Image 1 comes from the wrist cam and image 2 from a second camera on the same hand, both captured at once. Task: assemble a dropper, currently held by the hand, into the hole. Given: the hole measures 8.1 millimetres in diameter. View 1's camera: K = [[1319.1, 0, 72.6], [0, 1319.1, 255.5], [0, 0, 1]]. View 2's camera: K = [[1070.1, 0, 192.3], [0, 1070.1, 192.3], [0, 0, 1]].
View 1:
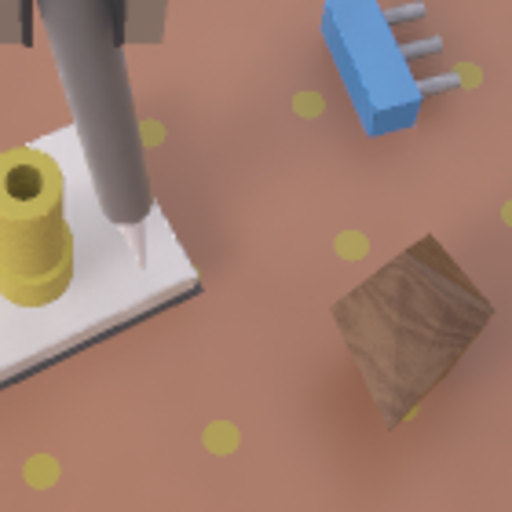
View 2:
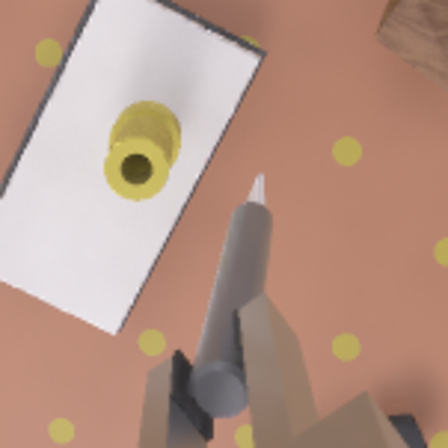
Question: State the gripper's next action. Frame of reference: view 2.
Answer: Swing the dropper's back end 6° right and 5° up in the image, pivoting on its tip. Move the dropper 30.7 mm left and 1.2 mm up in the image. Then push it straight in.

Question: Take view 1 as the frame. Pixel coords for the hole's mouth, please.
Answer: (24, 182)

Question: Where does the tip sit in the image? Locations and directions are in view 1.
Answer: (143, 268)

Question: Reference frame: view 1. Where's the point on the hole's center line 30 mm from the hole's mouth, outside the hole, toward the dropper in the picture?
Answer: (18, 119)

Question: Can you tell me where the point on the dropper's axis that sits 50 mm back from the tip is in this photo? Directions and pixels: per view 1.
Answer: (118, 170)

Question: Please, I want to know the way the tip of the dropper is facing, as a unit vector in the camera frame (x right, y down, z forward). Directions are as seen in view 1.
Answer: [0.13, 0.33, 0.94]

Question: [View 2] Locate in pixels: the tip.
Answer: (260, 175)

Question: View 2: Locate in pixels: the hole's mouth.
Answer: (136, 169)

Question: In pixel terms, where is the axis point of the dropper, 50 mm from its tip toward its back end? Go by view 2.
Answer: (247, 243)

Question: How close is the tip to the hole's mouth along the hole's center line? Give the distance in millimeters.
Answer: 1.2 mm

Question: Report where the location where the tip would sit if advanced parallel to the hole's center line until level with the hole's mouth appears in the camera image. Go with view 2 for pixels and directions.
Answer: (260, 174)

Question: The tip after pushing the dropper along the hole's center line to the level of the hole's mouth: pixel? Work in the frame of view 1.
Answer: (143, 270)
